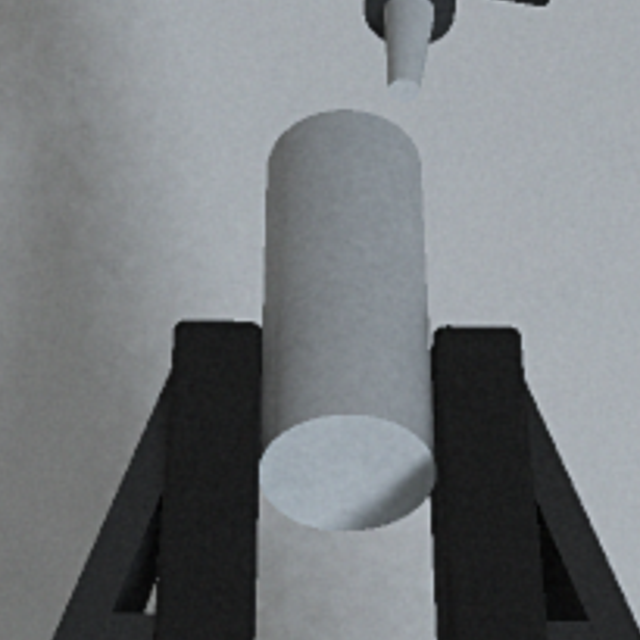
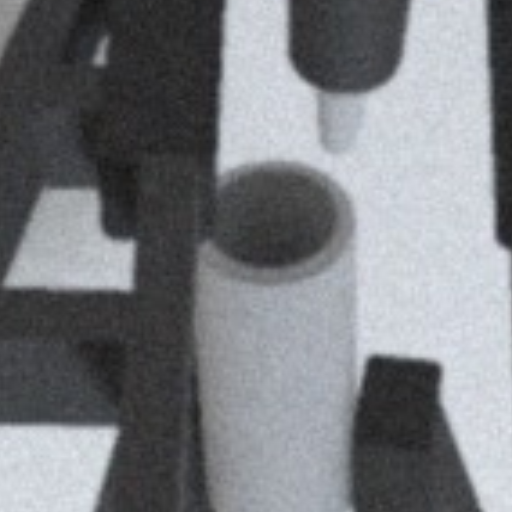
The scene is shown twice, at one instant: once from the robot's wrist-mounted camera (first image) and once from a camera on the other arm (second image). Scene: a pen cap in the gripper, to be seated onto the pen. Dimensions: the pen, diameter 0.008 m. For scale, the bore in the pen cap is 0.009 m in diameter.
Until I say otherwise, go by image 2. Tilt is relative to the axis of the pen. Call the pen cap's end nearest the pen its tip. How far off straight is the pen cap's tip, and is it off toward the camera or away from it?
5°, away from the camera
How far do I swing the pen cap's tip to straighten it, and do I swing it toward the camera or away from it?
5°, toward the camera
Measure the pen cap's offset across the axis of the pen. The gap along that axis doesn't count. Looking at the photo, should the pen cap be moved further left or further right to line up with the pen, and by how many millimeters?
Further right, 4.0 mm
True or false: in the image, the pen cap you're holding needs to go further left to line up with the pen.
False
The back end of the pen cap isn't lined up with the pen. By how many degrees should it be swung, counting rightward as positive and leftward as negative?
-4°
